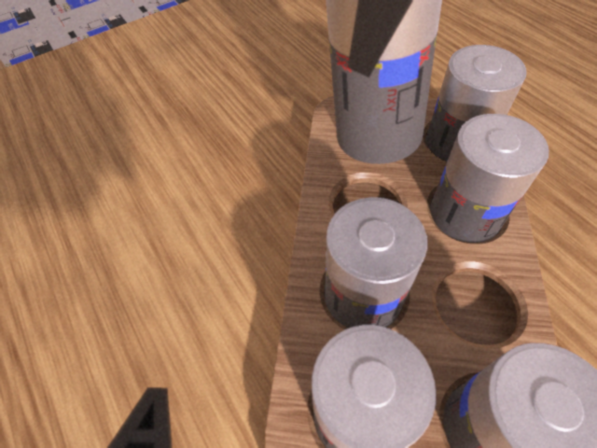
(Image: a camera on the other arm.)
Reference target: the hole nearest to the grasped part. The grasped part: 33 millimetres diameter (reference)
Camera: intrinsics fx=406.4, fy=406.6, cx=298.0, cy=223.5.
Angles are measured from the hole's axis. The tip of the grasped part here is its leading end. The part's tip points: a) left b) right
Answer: b
